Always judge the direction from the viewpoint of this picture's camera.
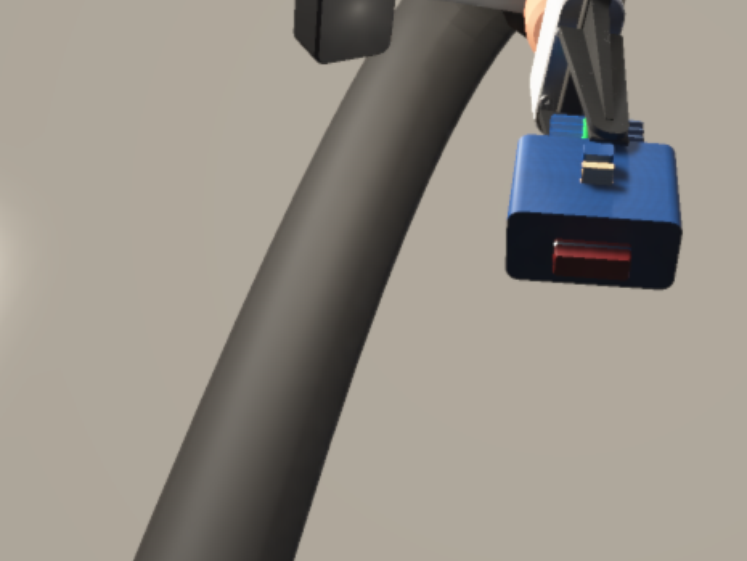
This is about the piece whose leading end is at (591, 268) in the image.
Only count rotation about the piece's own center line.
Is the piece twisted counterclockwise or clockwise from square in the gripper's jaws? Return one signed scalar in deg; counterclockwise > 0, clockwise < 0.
9
